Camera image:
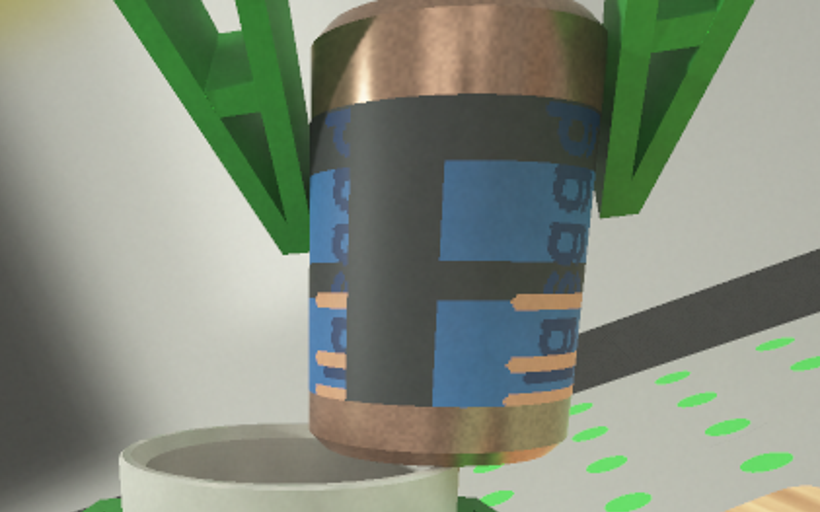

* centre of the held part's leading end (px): (434, 444)
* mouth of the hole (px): (289, 449)
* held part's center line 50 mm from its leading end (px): (457, 20)
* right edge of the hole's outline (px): (433, 451)
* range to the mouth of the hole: 11.7 cm
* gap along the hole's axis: 0.2 mm
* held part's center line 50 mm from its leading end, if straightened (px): (457, 20)
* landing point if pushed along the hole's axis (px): (434, 445)
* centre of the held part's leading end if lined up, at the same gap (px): (289, 448)
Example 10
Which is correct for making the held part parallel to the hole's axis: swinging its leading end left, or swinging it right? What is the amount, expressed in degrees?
0°
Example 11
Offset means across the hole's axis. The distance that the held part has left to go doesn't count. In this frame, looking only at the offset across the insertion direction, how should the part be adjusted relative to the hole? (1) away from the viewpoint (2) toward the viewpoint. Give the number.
2
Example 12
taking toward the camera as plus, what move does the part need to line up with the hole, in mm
+4.5 mm
